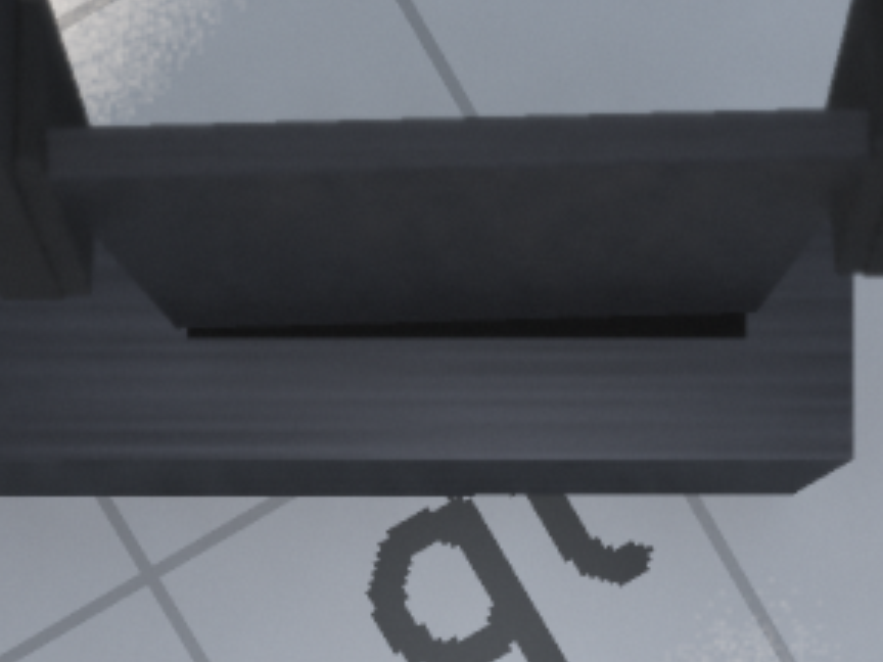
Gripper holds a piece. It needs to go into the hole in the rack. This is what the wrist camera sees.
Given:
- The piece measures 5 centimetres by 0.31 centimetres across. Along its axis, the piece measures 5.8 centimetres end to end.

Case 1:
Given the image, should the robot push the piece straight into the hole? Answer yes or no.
Yes. It's lined up and straight, so guide it straight in.
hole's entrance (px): (468, 319)
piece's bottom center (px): (467, 302)
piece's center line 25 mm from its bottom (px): (465, 247)
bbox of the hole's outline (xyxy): [186, 298, 746, 338]
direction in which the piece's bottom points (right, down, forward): [-0.05, -0.05, 1.00]
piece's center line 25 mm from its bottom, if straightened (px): (465, 247)
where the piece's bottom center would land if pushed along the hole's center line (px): (468, 317)
